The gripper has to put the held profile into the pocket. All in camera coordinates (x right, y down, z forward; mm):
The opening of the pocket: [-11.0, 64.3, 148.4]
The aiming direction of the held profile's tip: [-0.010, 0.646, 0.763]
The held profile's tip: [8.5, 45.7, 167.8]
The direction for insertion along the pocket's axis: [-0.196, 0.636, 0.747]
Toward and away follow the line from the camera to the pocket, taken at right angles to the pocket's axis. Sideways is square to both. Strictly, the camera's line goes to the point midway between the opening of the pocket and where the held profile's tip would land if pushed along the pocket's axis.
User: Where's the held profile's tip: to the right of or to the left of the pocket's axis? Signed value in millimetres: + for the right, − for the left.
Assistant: 6.0
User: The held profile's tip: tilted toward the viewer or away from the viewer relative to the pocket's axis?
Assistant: Away
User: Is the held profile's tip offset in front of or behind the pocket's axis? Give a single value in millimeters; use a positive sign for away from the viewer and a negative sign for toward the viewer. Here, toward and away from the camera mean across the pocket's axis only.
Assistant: 32.7
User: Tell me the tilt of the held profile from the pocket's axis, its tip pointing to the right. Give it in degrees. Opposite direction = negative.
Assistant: 10
